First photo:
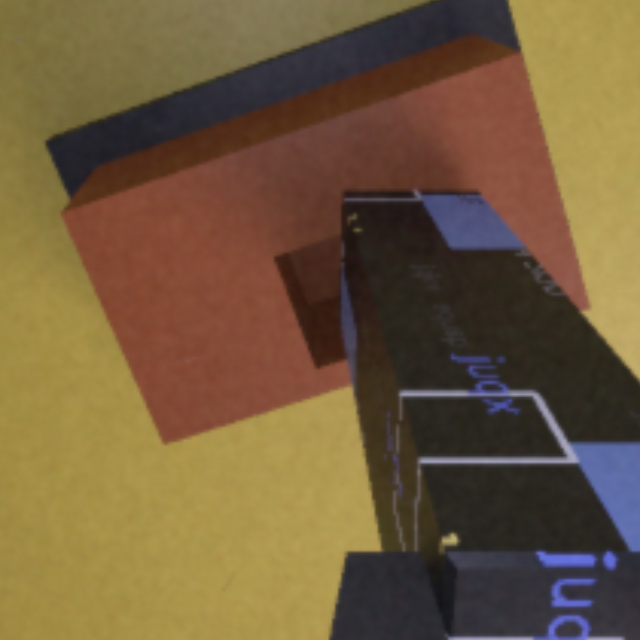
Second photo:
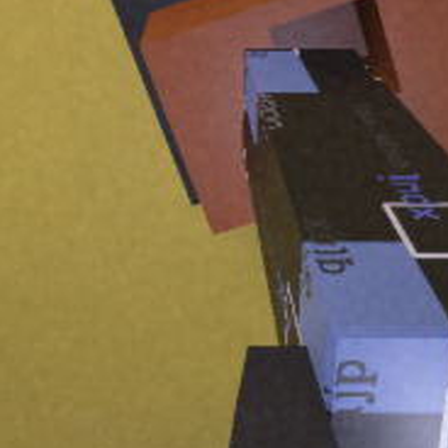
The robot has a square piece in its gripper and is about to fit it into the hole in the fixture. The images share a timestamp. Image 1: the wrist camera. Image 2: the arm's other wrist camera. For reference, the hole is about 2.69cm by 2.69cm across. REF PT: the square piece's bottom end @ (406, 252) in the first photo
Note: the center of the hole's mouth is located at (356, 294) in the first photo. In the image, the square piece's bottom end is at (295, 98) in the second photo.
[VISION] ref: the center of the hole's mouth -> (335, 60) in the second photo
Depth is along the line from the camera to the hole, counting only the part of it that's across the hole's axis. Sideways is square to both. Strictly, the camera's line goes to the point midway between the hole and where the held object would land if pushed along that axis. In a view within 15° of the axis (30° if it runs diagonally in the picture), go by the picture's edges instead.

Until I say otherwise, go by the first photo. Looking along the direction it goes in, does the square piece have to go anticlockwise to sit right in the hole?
Yes
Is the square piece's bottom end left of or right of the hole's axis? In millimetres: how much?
Right, 12.4 mm
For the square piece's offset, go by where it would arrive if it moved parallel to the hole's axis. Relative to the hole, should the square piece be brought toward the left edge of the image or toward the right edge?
It should be brought toward the left edge.
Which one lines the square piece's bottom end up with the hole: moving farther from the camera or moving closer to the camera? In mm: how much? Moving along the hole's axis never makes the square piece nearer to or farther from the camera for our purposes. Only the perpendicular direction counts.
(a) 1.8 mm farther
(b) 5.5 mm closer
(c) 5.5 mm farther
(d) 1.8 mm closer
c
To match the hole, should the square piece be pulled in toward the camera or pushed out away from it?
Pushed out
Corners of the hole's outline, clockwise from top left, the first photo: (273, 256), (399, 214), (437, 330), (315, 369)
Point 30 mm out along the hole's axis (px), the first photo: (375, 364)
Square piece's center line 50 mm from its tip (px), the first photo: (461, 376)
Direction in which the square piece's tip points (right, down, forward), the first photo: [0.00, -0.27, 0.96]
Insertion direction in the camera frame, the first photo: [-0.01, -0.27, 0.96]
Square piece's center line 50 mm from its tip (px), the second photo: (339, 194)
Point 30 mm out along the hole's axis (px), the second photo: (365, 103)
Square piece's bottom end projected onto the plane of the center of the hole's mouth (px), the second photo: (295, 96)
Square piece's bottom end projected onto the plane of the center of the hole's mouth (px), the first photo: (405, 250)
